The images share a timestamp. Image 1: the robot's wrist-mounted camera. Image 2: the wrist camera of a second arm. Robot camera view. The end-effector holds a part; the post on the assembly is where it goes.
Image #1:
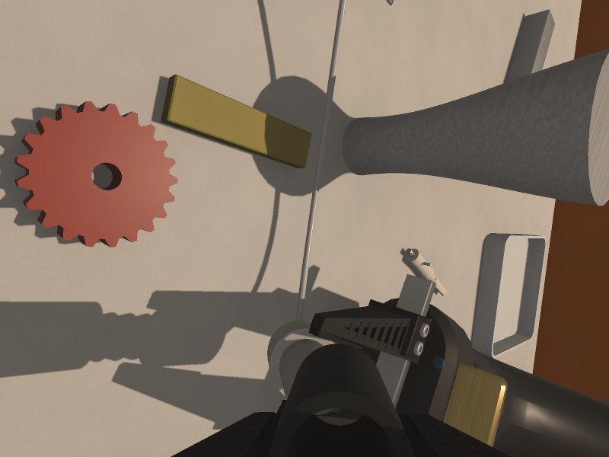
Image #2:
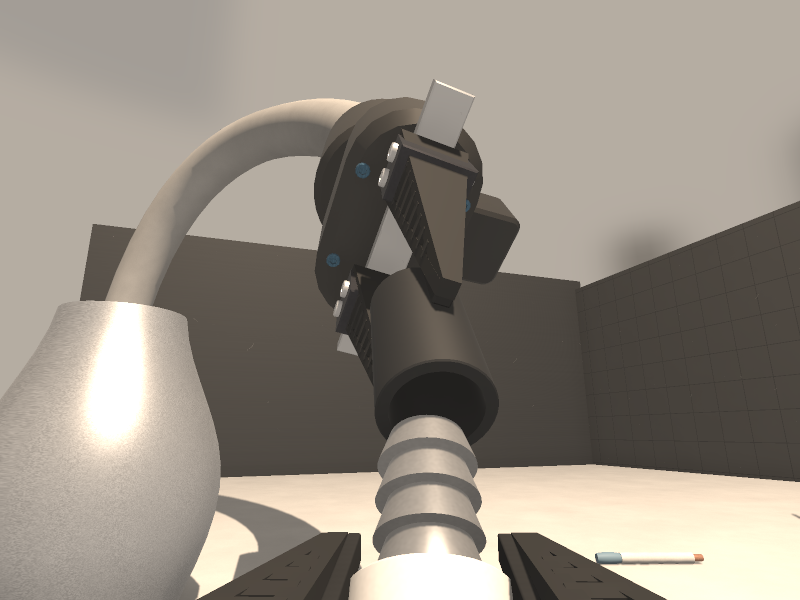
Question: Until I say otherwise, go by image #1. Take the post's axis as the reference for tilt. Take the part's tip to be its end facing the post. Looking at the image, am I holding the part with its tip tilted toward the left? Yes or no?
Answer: No
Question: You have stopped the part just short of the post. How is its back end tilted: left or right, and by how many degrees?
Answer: Left, 11°
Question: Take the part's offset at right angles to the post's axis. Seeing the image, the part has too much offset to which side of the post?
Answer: The right
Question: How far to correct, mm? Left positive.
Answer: 5.2 mm
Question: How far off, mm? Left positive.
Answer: -5.2 mm
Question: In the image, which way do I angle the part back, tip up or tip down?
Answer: Tip down
